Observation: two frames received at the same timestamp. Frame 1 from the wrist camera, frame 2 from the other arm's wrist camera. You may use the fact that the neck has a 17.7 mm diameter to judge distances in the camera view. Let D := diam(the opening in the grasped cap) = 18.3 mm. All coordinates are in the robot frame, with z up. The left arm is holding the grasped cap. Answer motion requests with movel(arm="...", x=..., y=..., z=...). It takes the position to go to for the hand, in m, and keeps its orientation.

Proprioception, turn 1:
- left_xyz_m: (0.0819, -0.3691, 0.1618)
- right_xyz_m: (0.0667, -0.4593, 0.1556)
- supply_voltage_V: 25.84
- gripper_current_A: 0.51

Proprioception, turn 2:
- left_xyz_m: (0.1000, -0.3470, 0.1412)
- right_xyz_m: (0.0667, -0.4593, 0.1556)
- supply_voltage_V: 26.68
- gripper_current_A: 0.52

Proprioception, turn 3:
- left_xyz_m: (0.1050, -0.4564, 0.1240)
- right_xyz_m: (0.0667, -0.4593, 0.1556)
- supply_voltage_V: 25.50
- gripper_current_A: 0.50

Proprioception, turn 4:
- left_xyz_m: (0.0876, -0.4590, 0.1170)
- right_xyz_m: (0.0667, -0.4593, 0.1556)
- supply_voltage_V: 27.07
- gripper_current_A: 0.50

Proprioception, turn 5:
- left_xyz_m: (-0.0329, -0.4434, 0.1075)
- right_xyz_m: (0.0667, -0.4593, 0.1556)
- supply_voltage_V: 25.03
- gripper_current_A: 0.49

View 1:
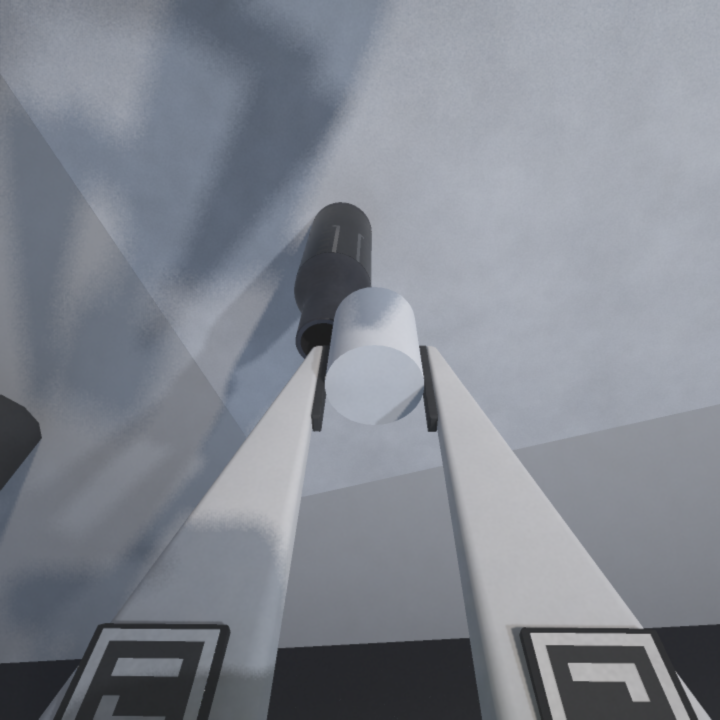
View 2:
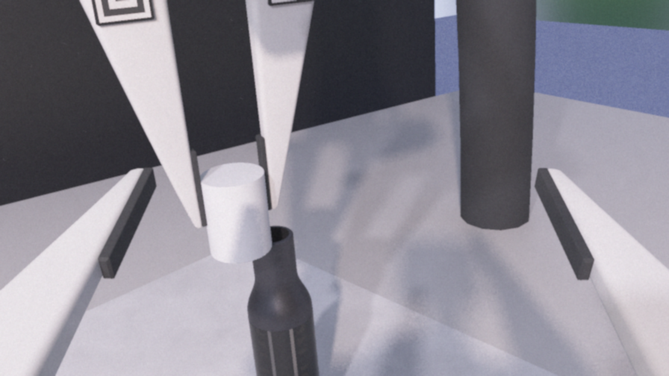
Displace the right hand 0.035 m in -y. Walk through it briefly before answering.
Now at (0.0667, -0.4593, 0.1556)
Move by (0.0000, -0.0350, 0.0000)
x: 0.0667 + 0.0000 = 0.0667
y: -0.4593 - 0.0350 = -0.4943
z: 0.1556 + 0.0000 = 0.1556
So: movel(arm="right", x=0.0667, y=-0.4943, z=0.1556)

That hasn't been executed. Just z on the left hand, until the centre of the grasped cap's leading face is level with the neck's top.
movel(arm="left", x=-0.0329, y=-0.4434, z=0.1056)
